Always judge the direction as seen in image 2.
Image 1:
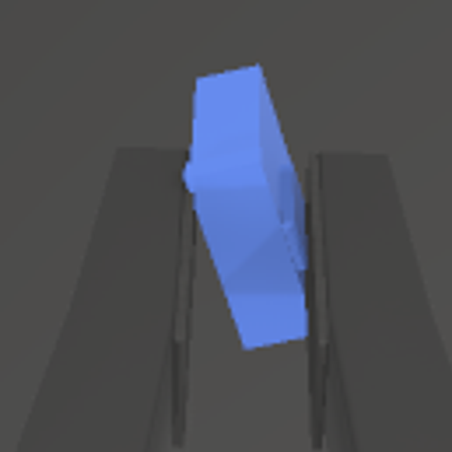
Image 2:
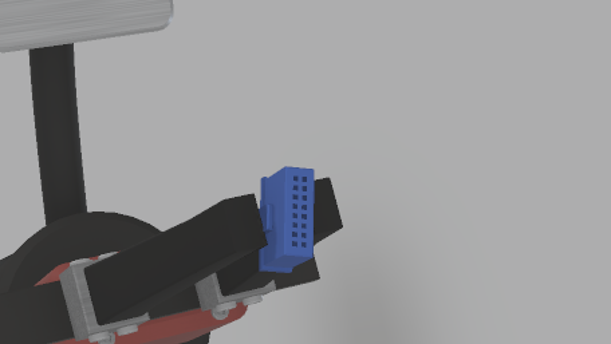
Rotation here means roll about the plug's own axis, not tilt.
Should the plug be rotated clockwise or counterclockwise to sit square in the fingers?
counterclockwise
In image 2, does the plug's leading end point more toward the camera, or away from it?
toward
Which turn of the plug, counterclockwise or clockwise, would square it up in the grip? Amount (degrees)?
counterclockwise, 16.7°
